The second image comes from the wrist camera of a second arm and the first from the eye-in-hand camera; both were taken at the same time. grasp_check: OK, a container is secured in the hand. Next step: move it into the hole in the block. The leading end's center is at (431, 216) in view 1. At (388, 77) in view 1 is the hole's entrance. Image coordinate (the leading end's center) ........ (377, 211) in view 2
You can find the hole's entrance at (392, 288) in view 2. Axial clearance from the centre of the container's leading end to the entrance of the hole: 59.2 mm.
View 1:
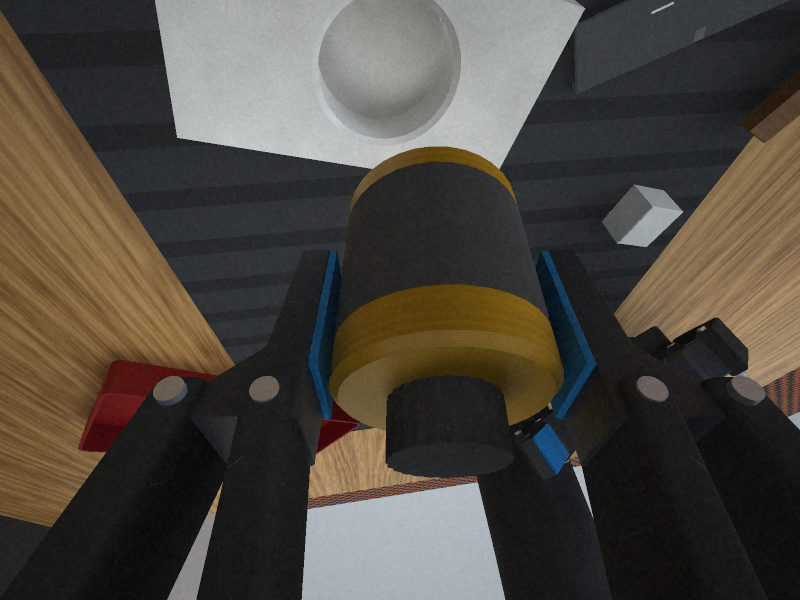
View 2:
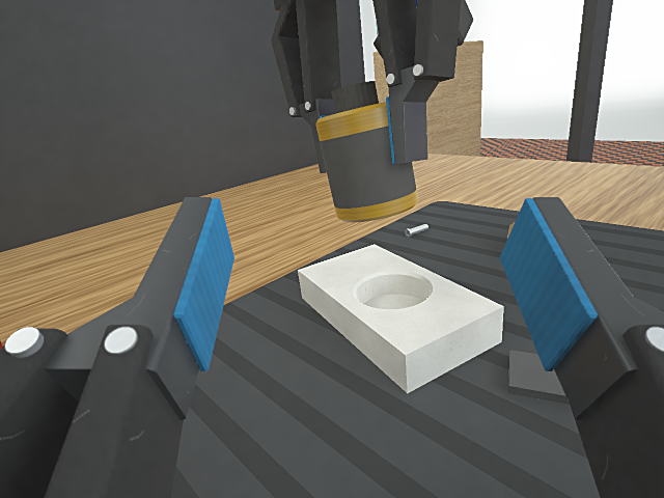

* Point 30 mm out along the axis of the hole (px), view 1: (401, 120)
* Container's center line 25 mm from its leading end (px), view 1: (435, 281)
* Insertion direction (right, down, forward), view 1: [-0.15, -0.79, 0.60]
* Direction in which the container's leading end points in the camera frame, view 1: [0.00, -0.79, 0.61]
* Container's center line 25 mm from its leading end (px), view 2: (369, 168)
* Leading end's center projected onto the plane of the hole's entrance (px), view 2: (383, 299)
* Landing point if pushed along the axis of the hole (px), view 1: (400, 116)
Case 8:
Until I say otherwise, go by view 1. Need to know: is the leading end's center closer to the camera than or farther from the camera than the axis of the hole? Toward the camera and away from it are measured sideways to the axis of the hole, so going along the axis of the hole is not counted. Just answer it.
Farther
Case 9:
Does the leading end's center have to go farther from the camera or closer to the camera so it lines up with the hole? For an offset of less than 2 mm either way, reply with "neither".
Closer
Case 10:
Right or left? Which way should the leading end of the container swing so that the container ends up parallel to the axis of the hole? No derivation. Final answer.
Left
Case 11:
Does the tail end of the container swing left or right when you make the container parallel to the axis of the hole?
Right
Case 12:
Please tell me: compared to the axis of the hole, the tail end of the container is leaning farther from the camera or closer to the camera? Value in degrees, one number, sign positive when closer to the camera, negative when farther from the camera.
3
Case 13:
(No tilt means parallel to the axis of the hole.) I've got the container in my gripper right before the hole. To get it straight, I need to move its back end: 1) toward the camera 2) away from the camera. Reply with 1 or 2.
2
